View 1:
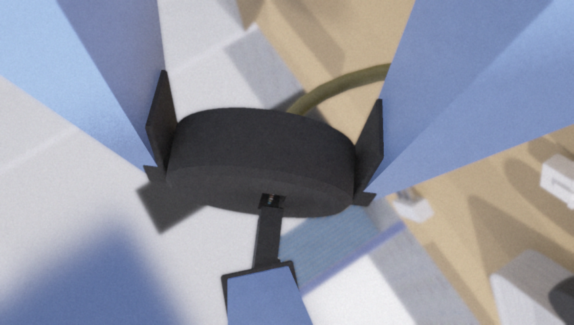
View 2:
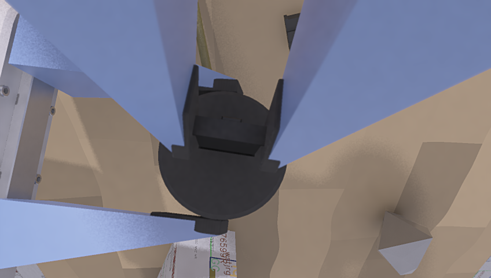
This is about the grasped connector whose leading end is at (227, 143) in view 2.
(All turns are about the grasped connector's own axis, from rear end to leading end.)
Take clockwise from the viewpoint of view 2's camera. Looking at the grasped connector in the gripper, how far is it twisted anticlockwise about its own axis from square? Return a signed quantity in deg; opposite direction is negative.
0
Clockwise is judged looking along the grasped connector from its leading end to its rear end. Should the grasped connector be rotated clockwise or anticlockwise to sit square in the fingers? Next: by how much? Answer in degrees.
0°
